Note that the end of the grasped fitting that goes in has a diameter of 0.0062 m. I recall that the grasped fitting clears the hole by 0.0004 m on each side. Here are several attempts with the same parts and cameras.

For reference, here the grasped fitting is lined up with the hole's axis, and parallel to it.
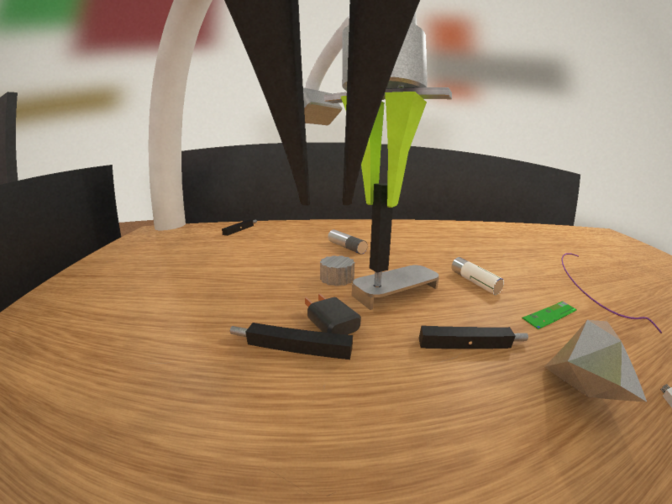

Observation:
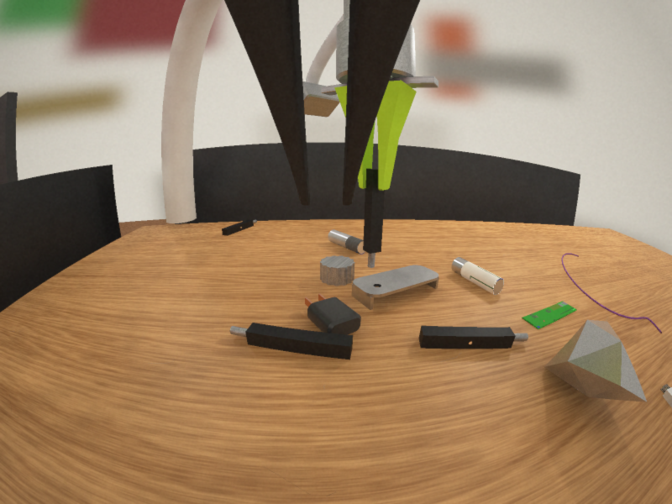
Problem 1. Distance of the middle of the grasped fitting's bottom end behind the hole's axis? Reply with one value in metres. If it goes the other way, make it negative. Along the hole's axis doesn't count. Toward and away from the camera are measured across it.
0.0138

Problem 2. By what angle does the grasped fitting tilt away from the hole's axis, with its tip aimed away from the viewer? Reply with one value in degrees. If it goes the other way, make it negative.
0

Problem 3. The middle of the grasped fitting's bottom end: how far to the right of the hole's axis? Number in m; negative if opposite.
-0.0068

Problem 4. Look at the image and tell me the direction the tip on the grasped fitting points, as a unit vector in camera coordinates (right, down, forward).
[-0.01, 0.94, 0.33]

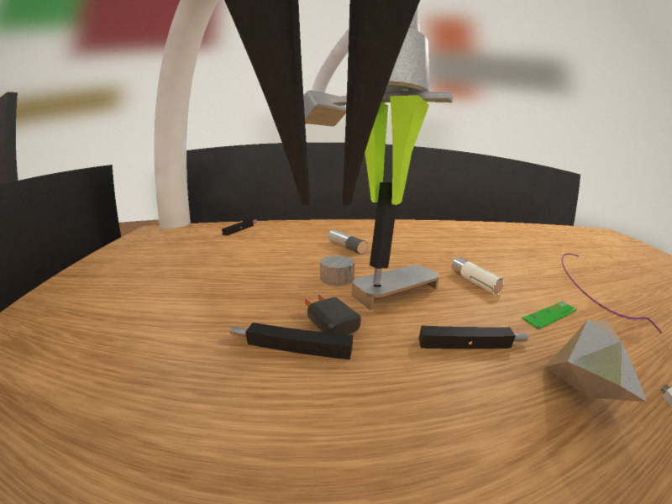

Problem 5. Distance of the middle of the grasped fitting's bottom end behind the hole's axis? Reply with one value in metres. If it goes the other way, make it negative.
-0.0004

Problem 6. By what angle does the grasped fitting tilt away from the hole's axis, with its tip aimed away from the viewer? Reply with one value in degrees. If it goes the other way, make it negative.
-11

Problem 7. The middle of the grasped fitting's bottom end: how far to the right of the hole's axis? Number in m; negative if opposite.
-0.0012

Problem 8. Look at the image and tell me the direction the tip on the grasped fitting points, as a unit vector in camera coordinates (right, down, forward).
[-0.11, 0.98, 0.16]

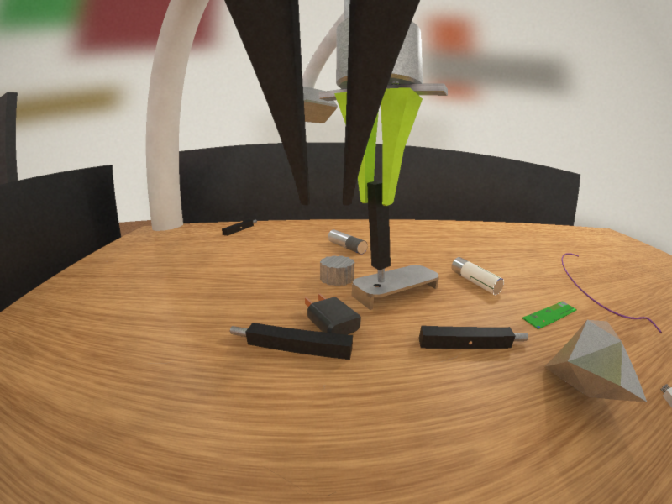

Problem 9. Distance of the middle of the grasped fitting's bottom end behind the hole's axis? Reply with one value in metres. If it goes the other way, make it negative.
0.0033

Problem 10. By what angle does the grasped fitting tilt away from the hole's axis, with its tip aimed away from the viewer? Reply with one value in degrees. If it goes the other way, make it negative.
6

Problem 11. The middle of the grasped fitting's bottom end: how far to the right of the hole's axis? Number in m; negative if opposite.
0.0031

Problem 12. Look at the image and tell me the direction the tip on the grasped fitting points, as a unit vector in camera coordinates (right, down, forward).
[0.11, 0.91, 0.40]

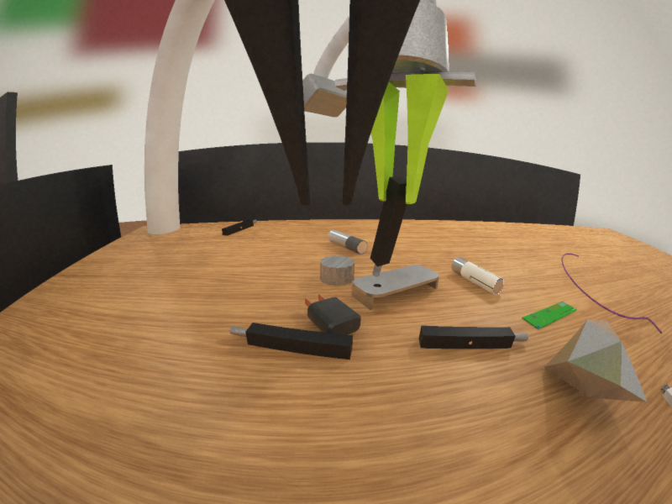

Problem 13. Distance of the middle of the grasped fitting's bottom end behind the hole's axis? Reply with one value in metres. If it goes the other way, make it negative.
-0.0033

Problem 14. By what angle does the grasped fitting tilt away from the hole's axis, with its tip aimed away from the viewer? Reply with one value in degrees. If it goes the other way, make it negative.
18

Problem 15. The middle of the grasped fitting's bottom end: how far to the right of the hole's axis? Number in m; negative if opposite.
-0.0021

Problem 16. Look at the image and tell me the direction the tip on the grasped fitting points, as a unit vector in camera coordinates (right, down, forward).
[-0.11, 0.78, 0.62]

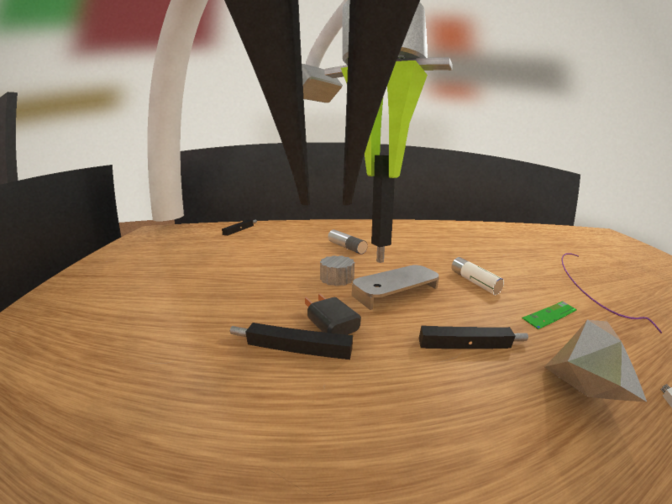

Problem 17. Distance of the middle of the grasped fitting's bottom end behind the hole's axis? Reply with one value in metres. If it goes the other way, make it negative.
-0.0023

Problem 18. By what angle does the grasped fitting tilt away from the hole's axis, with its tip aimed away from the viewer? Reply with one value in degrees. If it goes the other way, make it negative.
0

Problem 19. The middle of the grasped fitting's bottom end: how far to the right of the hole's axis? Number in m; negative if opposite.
0.0007

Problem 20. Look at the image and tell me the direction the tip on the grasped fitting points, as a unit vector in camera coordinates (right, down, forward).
[0.00, 0.95, 0.32]

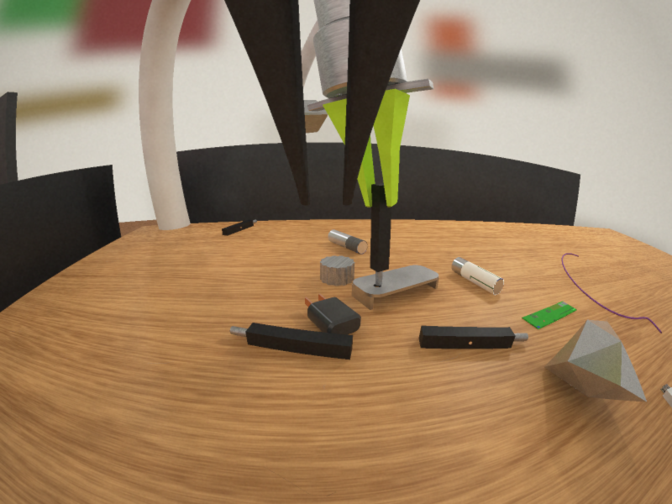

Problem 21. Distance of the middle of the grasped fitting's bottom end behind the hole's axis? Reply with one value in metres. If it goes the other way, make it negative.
0.0024

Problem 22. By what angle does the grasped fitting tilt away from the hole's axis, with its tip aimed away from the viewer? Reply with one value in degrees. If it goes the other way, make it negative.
1

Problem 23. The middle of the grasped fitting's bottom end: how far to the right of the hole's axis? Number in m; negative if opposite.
0.0009

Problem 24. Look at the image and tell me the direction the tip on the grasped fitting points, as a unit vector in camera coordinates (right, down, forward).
[0.02, 0.94, 0.34]

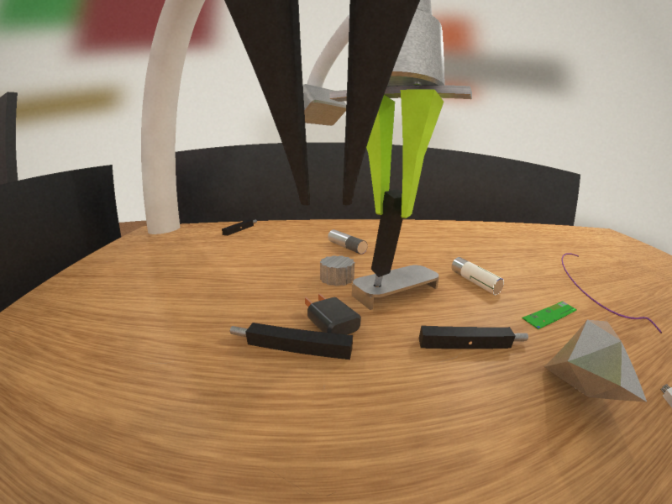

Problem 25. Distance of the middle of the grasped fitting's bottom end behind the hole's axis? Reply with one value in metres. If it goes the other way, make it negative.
0.0000

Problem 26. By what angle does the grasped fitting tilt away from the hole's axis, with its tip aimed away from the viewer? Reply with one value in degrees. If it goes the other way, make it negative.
18

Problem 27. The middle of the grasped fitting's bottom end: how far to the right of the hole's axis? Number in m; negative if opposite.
0.0000

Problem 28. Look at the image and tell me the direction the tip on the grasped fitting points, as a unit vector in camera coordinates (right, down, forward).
[-0.05, 0.79, 0.62]
